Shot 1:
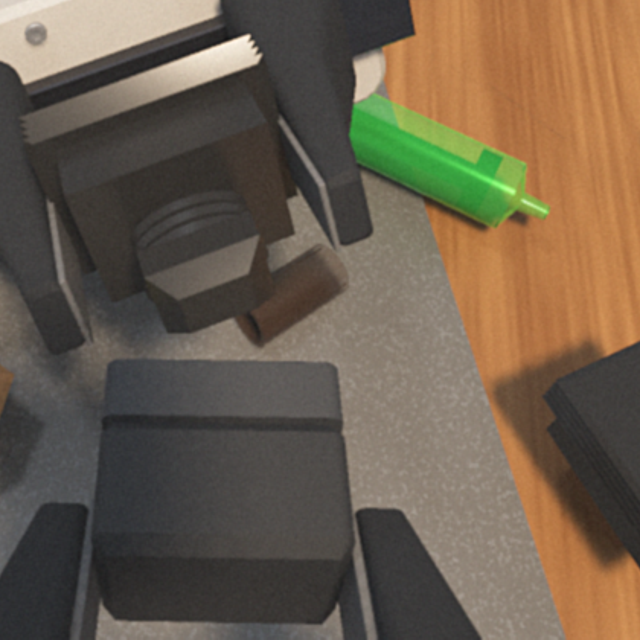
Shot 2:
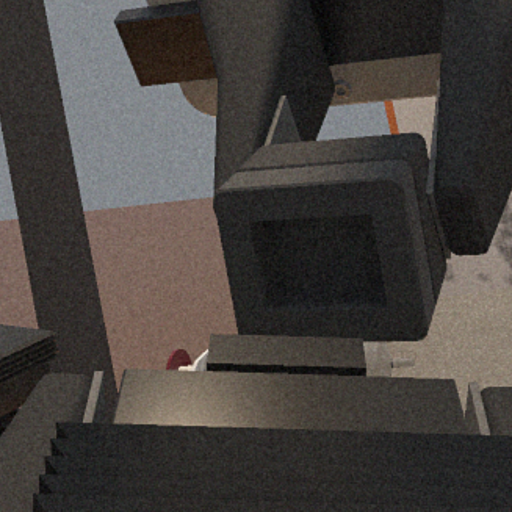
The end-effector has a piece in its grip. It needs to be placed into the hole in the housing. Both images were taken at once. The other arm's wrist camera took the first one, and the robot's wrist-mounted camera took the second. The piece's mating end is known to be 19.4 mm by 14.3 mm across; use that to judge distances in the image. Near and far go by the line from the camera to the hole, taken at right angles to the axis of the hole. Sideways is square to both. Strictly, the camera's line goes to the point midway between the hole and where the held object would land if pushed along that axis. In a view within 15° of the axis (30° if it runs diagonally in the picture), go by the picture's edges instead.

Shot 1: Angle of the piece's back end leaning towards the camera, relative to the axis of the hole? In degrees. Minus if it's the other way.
-9
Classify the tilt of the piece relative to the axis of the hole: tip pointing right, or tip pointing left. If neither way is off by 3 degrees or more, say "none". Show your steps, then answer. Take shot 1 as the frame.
Tip at x=219, y=304
30 mm back along its center line: x=174, y=184
If it were straight, that would be at x=219, y=162
The difference has a component of 44.7 px left
At about 5.48 px/mm, that's 44.7 / 5.48 = 8.2 mm
Its back end leans asin(8.2 / 30) = 16° that way, so its tip points right
So: Right
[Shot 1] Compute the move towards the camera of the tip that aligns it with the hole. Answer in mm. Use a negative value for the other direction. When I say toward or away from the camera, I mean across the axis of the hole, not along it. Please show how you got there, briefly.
Shot 1: tip at x=219, y=304, hole at x=220, y=406
Shot 2: tip at x=284, y=364, hole at x=317, y=264
Let g be the gap along the axis, d the offset away from shot 1's camera, and s the offset to the right in shot 1
s ≈ -0.1 mm
In shot 1 it looks 15.4 mm out along the axis: 0.88 g - 0.47 d = 15.4
In shot 2 it looks 13.1 mm out along the axis: 0.48 g + 0.69 d + 0.54 s = 13.1
Solving: g = 20.2 mm, d = 5.0 mm
So: 5.0
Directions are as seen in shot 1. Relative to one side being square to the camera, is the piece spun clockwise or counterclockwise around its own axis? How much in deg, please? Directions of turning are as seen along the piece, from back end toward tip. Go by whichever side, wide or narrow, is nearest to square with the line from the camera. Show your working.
Across its tip, its midline runs from x=184, y=317 to x=253, y=291
Square to the camera, that would run from x=185, y=317 to x=253, y=290
So it's rolled about 1° counterclockwise
So: 1 degree counterclockwise
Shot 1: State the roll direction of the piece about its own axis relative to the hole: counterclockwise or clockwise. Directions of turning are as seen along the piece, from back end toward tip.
Clockwise
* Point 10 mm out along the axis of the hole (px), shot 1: x=220, y=343
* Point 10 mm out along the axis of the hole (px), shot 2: x=299, y=294
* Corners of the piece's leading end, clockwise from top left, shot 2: x=241, y=334, x=329, y=337, x=326, y=394, x=239, y=392
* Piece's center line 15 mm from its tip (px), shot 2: x=284, y=446
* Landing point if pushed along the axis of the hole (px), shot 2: x=322, y=295
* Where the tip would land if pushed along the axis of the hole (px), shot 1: x=219, y=424
